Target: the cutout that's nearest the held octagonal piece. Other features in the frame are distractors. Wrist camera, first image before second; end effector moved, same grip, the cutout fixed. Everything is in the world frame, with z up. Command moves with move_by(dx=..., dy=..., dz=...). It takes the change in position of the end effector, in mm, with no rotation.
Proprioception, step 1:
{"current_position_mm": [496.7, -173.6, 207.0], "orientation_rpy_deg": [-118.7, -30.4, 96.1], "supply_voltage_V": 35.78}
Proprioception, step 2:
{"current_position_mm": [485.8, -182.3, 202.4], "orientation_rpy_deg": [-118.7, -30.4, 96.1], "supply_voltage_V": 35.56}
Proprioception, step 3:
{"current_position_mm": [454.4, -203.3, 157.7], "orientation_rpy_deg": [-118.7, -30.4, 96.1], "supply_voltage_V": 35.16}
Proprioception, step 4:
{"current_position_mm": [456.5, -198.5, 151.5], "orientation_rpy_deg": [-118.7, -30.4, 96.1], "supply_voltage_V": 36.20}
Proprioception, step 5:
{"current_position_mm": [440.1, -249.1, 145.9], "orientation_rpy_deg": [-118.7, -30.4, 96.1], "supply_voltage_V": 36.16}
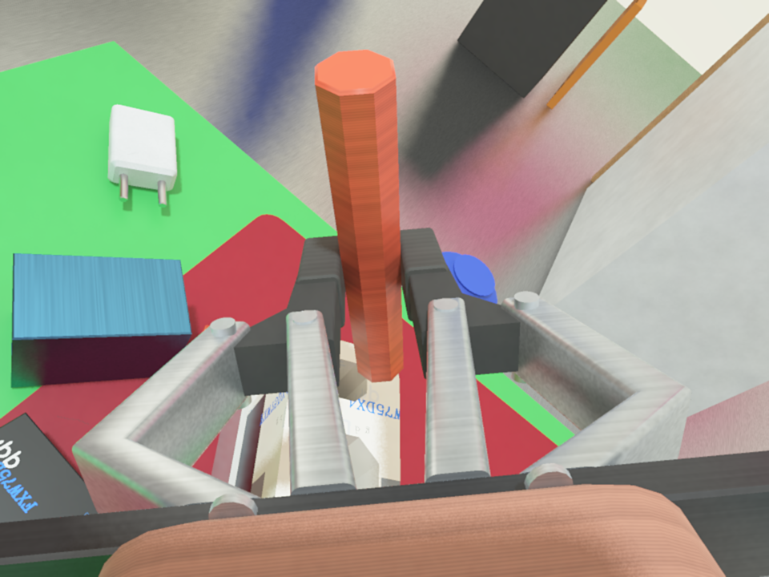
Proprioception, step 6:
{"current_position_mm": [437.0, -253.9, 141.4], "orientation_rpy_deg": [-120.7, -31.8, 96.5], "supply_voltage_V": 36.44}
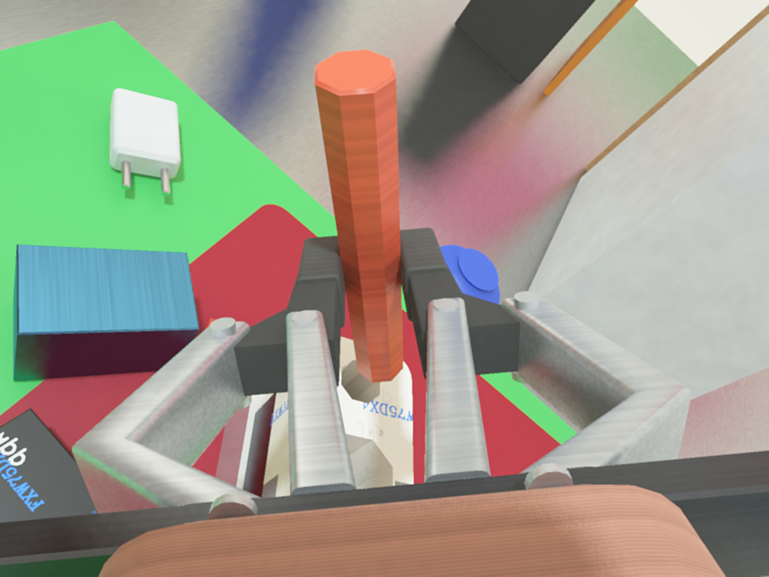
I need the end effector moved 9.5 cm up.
move_by(dx=0.0, dy=0.0, dz=95.0)

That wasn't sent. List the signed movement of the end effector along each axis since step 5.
[-3.1, -4.8, -4.5]
